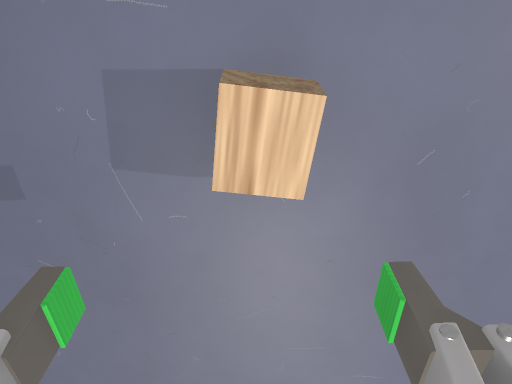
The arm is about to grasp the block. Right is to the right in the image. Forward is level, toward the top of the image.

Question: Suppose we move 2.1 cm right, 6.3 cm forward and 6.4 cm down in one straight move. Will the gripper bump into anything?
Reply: No.
